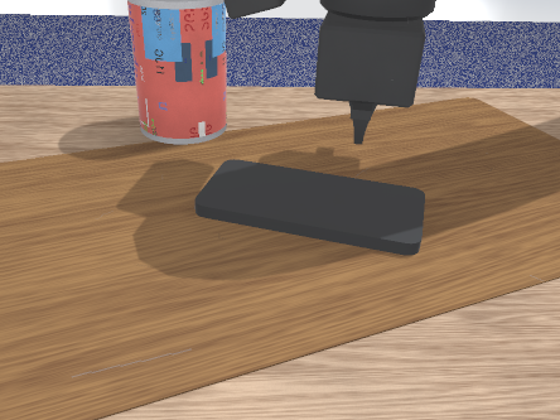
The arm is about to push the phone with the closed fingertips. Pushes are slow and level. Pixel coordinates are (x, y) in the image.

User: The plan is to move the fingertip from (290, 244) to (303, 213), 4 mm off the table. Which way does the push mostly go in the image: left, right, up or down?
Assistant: up

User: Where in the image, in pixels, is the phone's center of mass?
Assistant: (311, 202)

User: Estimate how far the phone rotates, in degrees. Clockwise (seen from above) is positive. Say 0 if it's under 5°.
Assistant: 0
